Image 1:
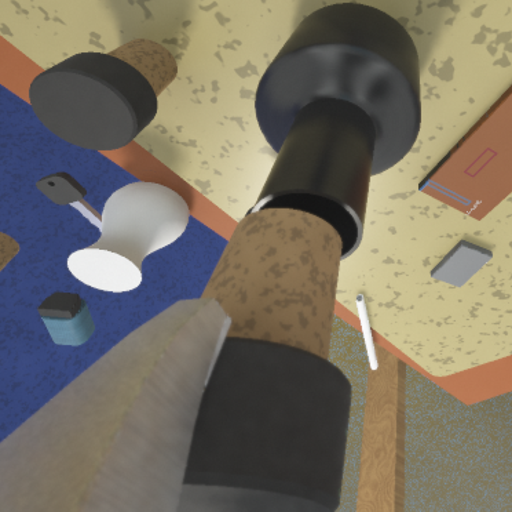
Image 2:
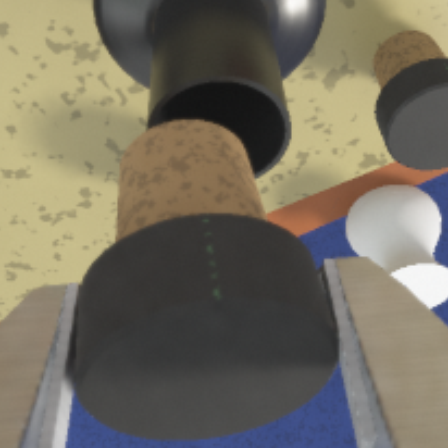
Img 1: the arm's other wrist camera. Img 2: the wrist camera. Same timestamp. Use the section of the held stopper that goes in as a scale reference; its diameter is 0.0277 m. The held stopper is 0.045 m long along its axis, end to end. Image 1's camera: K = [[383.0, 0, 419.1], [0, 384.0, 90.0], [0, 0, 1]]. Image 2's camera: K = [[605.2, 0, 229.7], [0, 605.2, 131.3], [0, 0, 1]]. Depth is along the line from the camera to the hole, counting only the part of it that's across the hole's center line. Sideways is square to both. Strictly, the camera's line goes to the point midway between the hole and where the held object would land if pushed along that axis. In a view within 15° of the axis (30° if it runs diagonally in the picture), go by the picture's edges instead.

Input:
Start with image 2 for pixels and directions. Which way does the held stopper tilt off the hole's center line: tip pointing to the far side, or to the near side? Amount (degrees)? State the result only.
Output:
1.0 degrees to the near side
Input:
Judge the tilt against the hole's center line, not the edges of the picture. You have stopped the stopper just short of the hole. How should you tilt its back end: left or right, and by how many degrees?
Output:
Left, 5.0°
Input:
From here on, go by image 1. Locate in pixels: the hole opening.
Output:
(306, 230)
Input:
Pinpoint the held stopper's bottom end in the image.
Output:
(289, 241)
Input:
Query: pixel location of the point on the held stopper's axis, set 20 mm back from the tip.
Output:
(262, 330)
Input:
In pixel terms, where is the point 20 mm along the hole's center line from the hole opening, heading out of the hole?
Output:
(286, 301)
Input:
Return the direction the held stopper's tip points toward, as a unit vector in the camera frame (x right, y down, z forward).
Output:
[-0.01, -0.58, 0.82]
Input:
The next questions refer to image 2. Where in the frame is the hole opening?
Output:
(219, 136)
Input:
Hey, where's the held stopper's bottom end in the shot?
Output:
(184, 169)
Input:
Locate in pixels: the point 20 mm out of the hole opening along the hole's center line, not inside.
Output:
(224, 204)
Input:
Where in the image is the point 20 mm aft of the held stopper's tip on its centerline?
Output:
(194, 248)
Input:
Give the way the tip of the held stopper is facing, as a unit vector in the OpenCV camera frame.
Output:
[-0.15, -0.64, 0.75]
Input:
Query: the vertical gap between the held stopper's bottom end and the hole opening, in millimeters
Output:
9.5
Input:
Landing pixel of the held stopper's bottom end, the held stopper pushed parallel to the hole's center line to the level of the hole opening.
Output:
(184, 138)
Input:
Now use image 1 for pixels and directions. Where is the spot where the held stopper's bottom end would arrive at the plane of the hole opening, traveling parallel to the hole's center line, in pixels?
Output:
(299, 211)
